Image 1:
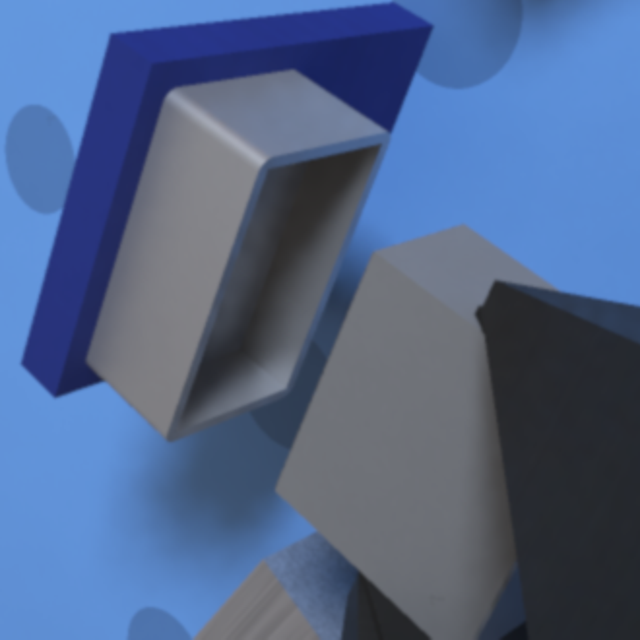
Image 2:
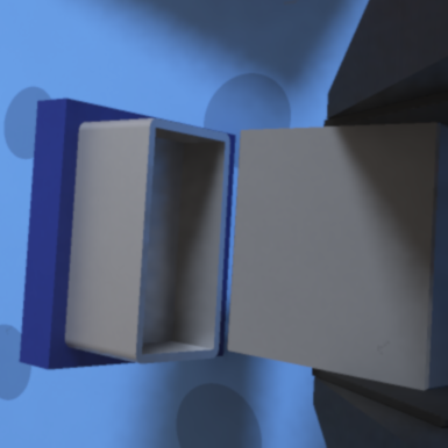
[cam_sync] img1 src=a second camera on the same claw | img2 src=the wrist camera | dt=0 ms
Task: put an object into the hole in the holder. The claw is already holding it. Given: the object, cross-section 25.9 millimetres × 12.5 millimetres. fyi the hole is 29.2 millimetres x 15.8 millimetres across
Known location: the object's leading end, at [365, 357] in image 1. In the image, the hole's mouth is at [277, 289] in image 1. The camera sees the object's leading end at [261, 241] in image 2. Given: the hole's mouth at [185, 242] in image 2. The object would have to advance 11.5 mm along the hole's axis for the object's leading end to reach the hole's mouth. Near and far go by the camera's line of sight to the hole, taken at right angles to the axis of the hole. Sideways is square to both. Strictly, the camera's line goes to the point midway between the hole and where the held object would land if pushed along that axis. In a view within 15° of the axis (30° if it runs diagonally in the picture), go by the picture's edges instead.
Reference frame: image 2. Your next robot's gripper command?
It's lined up and straight, so slide it straight in.
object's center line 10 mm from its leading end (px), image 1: [453, 429]
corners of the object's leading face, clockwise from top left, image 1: [371, 249], [462, 222], [360, 448], [273, 488]
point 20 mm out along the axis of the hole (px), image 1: [442, 422]
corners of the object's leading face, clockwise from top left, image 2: [239, 130], [294, 142], [283, 346], [226, 350]
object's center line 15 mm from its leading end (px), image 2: [390, 251]
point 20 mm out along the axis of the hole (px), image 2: [333, 254]
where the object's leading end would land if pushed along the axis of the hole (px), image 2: [182, 235]
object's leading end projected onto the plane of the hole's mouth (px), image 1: [274, 283]
